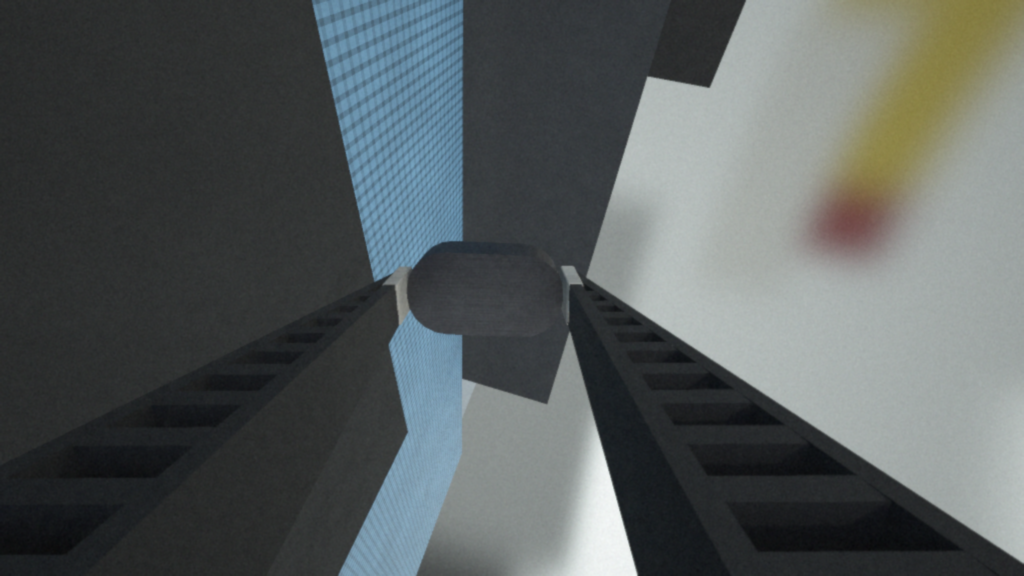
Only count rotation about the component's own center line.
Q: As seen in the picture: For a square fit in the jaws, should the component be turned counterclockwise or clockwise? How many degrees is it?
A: Counterclockwise, 3°
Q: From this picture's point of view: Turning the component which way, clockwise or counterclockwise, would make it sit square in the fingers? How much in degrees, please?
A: Counterclockwise, 3°
